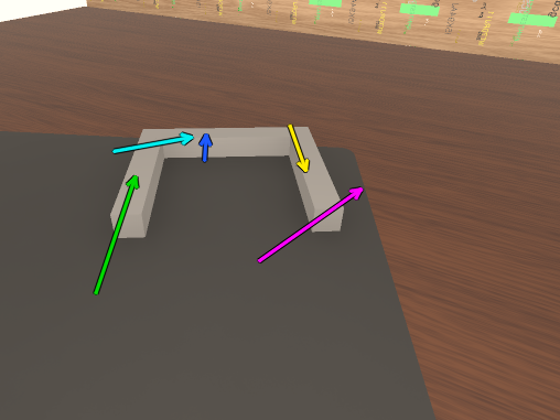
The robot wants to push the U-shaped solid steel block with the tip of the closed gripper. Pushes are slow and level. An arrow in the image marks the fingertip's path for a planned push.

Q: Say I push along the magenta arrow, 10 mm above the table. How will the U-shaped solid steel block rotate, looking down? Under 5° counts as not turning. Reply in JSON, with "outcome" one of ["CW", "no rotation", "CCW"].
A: {"outcome": "CCW"}
